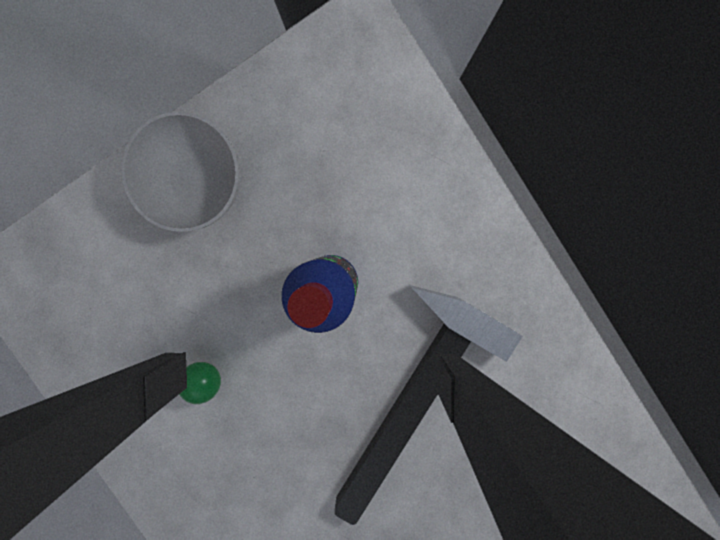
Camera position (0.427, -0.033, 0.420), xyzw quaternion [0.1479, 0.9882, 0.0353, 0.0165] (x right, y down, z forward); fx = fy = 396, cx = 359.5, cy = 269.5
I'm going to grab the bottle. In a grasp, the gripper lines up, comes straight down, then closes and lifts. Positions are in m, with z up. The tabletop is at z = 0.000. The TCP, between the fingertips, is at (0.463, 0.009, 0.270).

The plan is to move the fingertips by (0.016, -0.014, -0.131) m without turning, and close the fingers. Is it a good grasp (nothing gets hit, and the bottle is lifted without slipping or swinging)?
Yes.
